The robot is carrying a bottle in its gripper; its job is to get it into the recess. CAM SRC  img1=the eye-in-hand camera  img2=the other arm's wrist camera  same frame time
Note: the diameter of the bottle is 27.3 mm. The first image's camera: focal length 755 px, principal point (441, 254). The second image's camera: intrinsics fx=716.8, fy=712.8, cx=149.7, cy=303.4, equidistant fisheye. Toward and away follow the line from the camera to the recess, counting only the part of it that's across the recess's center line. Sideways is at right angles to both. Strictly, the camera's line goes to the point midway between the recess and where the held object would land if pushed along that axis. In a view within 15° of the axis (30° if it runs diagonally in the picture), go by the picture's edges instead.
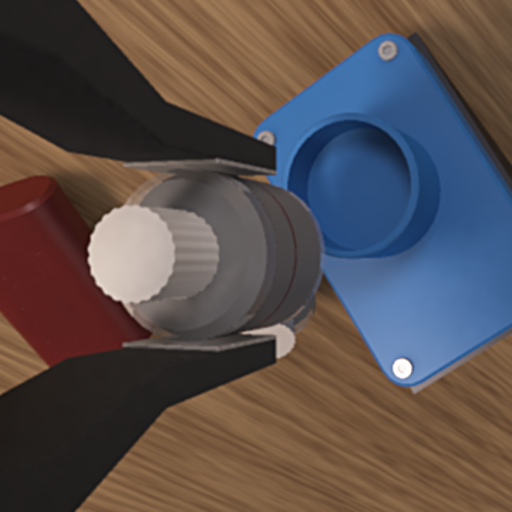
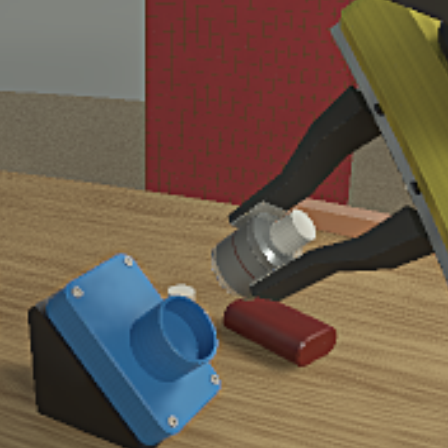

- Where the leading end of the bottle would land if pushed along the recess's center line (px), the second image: (196, 298)
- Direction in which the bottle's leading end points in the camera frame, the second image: [-0.60, 0.44, 0.66]
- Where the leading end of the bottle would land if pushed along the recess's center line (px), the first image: (310, 255)
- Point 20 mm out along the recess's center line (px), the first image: (311, 176)
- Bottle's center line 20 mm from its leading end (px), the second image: (266, 250)

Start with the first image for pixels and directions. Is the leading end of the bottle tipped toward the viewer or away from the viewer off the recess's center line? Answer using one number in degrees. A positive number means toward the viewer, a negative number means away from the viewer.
-1
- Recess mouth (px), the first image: (348, 185)
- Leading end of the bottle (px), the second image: (232, 273)
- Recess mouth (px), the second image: (189, 328)

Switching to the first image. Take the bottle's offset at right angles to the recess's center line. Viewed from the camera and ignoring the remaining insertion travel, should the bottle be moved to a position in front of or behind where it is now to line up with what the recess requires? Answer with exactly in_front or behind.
in_front

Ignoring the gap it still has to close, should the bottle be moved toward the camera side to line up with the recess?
Yes
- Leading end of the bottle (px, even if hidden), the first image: (261, 255)
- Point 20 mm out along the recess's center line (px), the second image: (222, 307)
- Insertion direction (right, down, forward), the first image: [0.23, 0.00, 0.97]
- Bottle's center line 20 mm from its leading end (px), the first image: (207, 254)

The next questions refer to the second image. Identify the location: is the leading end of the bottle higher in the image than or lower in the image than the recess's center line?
Higher

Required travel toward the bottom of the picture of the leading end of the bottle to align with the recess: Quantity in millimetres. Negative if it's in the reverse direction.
8.8
